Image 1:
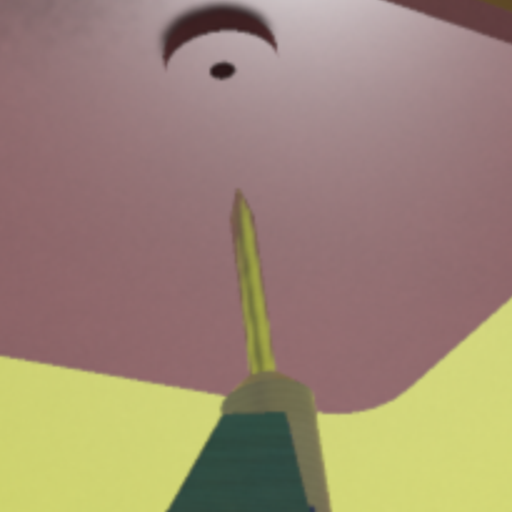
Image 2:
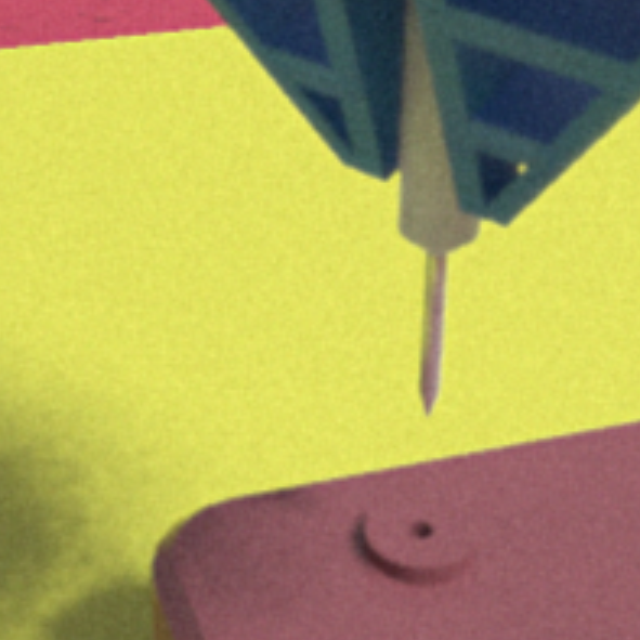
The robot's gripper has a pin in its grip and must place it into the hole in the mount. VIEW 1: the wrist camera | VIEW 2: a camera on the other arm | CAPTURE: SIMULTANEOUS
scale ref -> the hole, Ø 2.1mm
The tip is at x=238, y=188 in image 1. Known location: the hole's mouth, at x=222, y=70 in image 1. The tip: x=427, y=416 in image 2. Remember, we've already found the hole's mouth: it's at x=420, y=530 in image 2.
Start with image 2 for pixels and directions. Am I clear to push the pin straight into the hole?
Yes. It's lined up and straight, so slide it straight in.
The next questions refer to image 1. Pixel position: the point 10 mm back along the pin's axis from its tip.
x=253, y=302
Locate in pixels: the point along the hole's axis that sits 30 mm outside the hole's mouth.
x=268, y=407
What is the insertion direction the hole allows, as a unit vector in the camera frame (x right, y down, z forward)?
[-0.15, -0.74, 0.65]
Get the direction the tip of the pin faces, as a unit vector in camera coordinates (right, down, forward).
[-0.15, -0.74, 0.65]
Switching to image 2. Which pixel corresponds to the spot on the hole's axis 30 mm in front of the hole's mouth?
x=439, y=223
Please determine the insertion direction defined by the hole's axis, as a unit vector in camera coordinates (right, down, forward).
[0.00, 0.86, 0.51]
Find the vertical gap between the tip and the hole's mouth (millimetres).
11.7
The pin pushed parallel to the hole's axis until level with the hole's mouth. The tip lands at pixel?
x=420, y=530
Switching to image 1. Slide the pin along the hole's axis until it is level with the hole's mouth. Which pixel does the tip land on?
x=222, y=70
